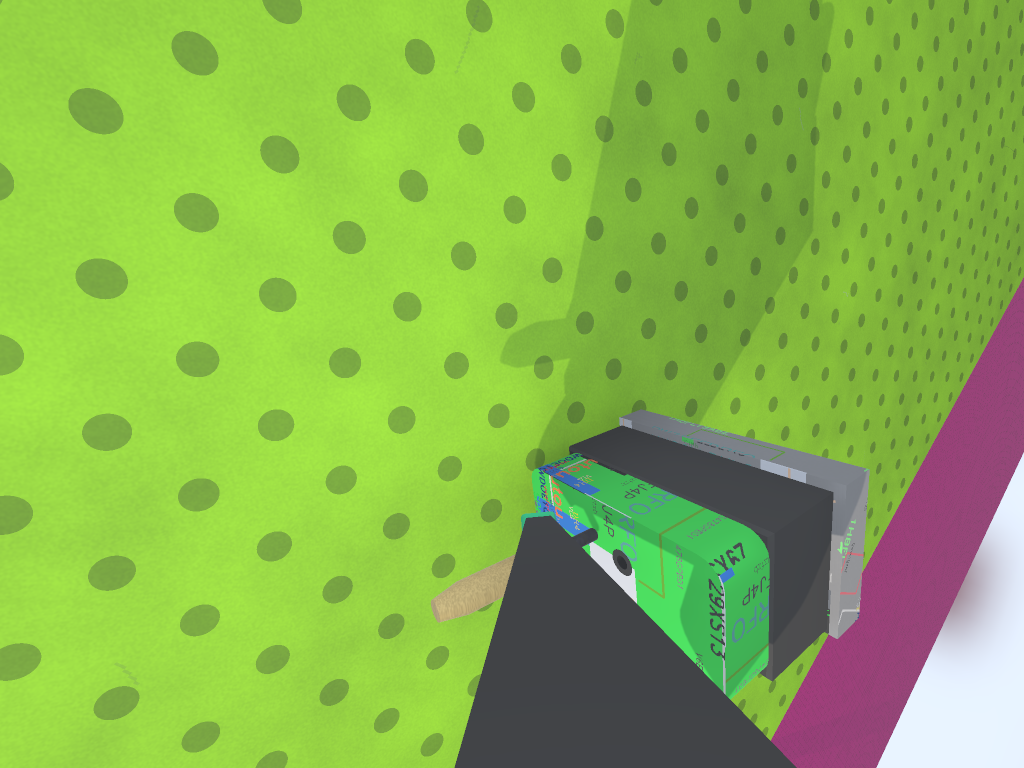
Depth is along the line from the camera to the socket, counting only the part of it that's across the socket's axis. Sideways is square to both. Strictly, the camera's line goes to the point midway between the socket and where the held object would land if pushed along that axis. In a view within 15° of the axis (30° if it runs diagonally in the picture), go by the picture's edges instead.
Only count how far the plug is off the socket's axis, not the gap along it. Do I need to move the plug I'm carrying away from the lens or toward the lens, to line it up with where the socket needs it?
I need to move it toward the lens.
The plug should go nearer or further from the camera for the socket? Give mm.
Nearer, 3.0 mm.
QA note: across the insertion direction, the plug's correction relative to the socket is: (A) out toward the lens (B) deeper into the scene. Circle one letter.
A
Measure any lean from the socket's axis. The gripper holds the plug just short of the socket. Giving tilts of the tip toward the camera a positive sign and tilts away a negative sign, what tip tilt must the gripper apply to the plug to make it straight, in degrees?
+3°
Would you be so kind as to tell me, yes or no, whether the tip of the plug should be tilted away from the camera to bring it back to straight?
No
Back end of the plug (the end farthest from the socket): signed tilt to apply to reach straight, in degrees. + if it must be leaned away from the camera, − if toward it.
3°
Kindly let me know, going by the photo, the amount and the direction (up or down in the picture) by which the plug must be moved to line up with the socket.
Down, 9.9 mm
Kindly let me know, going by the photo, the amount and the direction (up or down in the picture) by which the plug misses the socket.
Up, 9.9 mm
